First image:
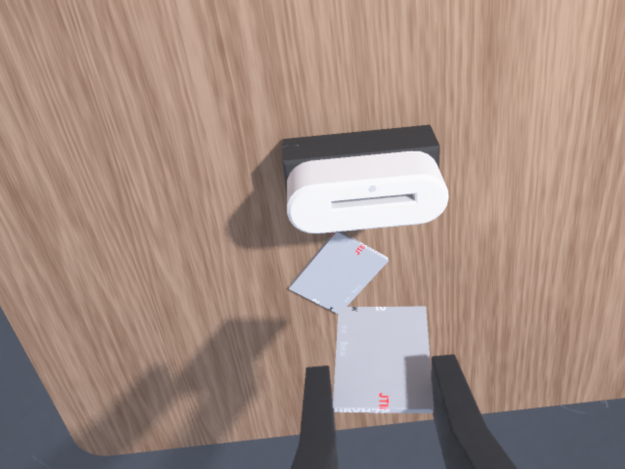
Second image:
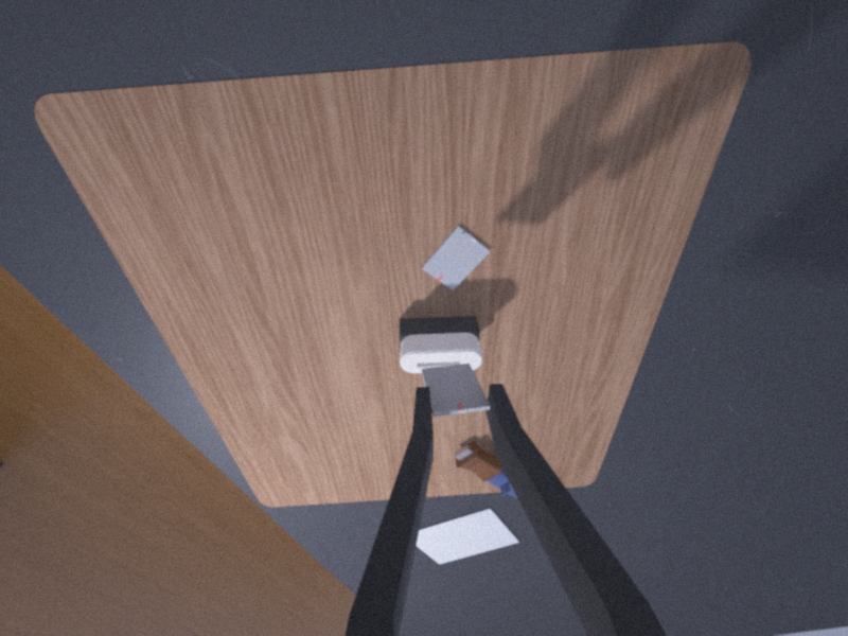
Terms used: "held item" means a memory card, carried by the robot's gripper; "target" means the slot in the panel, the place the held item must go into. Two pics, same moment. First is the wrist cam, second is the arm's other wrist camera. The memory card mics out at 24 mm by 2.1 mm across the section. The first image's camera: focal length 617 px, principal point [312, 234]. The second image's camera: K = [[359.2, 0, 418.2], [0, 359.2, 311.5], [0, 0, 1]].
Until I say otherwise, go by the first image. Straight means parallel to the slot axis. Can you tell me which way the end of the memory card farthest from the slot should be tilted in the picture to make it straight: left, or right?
Right
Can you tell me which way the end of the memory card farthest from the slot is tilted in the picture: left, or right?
Left
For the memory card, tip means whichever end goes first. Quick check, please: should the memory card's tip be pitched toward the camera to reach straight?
No
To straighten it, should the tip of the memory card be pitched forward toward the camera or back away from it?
The tip should be pitched back away from the camera.
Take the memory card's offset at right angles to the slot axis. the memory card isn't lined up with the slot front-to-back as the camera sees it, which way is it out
back, away from the camera
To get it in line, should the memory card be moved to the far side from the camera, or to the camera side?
To the camera side, 19.7 mm.
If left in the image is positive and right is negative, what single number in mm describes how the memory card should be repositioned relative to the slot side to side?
-3.6 mm
